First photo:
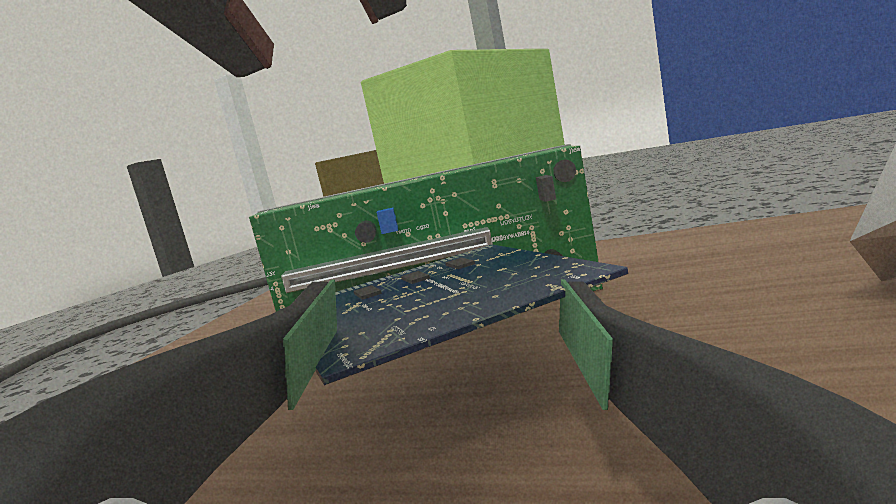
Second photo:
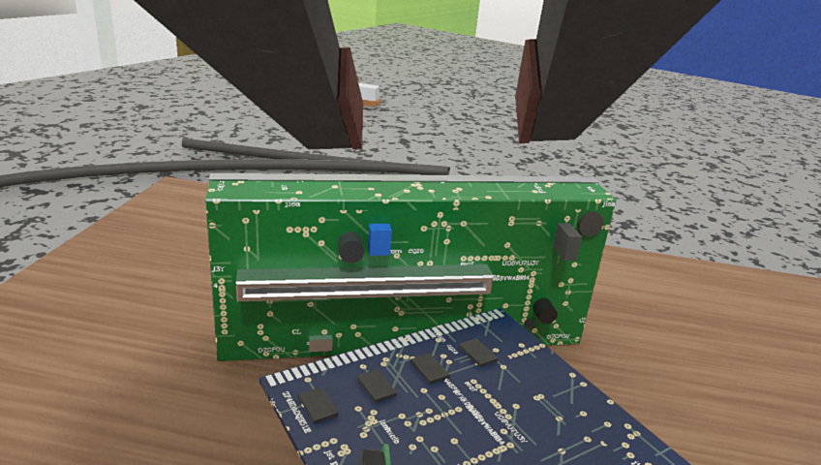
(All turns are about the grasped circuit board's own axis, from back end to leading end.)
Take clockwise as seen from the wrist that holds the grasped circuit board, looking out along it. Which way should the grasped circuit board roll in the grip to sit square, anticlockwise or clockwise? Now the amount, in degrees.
Clockwise, 13°
